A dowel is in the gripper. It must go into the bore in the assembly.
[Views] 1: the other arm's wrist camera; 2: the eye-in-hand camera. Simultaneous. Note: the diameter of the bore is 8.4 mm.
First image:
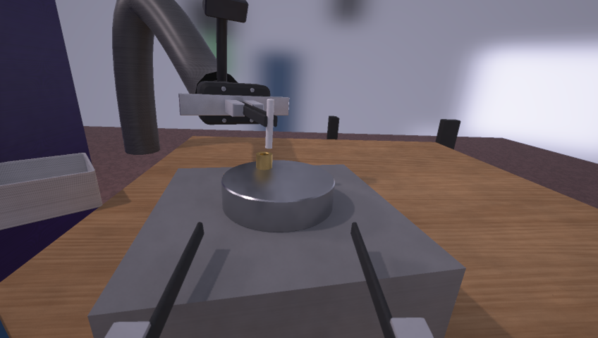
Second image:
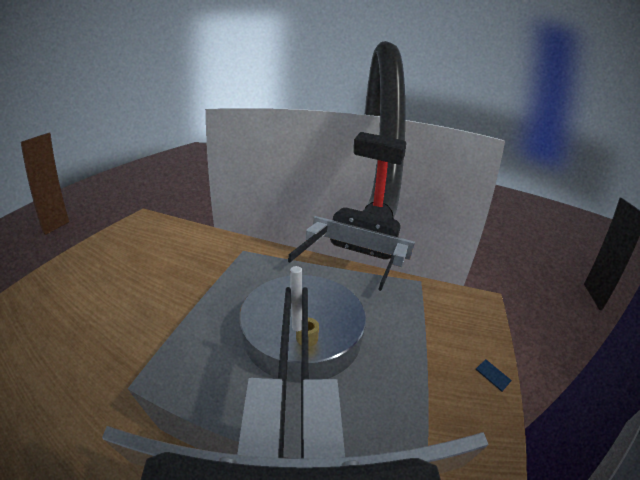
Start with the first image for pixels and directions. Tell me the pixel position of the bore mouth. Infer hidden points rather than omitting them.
(264, 153)
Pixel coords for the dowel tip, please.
(268, 148)
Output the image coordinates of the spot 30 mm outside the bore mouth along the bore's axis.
(264, 120)
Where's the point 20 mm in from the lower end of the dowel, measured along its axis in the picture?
(269, 126)
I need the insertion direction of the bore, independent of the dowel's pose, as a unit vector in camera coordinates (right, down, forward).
[-0.05, 0.94, 0.33]
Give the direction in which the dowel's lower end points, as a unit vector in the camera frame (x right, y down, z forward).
[-0.08, 0.93, 0.35]
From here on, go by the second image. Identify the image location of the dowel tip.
(297, 328)
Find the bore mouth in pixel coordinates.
(307, 325)
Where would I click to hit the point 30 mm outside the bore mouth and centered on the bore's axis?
(309, 289)
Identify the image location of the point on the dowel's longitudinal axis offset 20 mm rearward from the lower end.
(296, 303)
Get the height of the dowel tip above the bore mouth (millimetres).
3.2
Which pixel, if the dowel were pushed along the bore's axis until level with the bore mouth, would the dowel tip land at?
(297, 331)
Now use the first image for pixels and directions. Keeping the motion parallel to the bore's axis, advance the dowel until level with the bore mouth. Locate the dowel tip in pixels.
(268, 151)
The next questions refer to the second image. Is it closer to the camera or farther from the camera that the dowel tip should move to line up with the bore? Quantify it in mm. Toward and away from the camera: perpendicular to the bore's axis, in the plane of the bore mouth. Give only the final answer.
5.8 mm farther
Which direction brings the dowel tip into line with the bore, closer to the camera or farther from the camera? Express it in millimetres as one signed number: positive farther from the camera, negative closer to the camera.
5.8
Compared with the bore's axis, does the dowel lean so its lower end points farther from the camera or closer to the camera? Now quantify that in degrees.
2° closer
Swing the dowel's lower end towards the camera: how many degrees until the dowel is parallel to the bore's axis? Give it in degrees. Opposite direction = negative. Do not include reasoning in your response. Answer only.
-2
